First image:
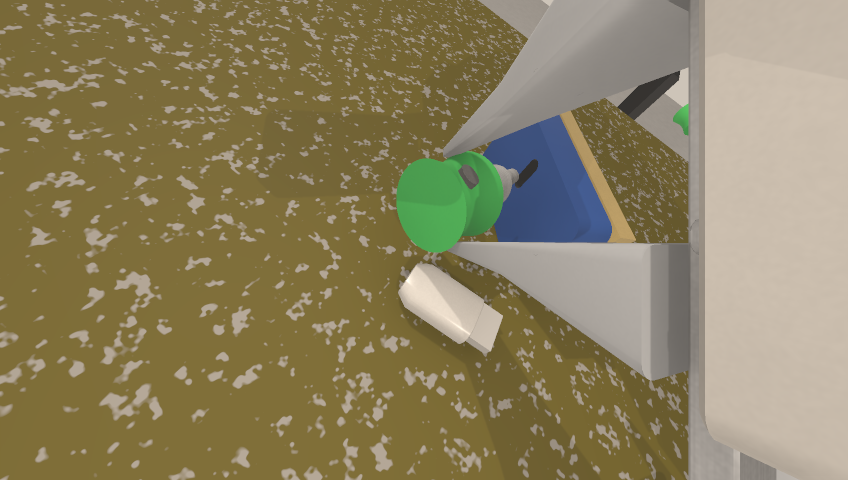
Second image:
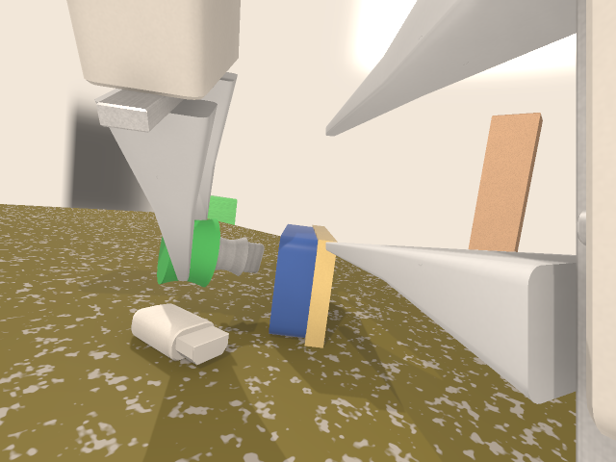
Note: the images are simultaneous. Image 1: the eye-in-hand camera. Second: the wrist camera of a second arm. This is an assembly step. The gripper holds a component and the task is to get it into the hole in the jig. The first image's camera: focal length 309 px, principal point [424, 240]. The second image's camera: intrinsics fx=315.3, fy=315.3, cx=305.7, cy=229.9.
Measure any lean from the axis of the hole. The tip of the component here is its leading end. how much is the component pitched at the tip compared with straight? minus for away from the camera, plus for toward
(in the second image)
-31°
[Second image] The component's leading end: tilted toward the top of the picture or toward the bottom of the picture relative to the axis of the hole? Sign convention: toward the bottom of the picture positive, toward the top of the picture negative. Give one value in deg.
0
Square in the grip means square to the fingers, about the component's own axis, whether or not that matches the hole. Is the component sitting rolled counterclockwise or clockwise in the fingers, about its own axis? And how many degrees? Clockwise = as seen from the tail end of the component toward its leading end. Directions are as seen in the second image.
counterclockwise, 27°
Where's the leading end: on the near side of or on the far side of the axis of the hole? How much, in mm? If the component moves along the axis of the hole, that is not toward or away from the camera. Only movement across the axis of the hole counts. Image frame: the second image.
near side, 6 mm
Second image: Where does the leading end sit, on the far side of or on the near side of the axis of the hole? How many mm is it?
near side, 6 mm
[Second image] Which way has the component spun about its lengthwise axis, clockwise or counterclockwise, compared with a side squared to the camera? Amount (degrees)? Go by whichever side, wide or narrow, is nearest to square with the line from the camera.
clockwise, 17°
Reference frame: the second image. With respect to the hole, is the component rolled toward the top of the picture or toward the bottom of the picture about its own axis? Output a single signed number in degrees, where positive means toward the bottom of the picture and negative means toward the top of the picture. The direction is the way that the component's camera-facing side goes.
5
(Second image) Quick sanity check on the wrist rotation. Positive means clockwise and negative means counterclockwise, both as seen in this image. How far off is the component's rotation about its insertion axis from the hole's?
5°
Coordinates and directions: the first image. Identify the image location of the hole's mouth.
[525, 174]
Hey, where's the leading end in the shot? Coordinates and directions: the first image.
[504, 182]
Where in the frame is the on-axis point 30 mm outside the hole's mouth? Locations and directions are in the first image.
[475, 163]
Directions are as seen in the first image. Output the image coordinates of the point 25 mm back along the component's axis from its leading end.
[474, 192]
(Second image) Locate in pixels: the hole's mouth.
[281, 255]
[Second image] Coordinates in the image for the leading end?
[259, 258]
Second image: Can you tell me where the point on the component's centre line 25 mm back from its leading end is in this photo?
[220, 253]
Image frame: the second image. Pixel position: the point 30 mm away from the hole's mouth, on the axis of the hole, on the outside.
[235, 250]
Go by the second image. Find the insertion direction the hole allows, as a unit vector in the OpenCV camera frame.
[0.99, 0.12, 0.02]
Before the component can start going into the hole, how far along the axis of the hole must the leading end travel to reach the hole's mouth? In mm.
13 mm
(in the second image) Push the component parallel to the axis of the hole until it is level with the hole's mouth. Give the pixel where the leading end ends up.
[280, 261]
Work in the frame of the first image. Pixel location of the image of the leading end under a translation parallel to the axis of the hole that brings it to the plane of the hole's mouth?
[526, 186]
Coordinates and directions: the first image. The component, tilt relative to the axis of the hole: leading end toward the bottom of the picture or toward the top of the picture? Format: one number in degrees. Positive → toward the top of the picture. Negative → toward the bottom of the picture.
15
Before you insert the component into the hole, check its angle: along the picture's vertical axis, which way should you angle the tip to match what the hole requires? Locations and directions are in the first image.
Down
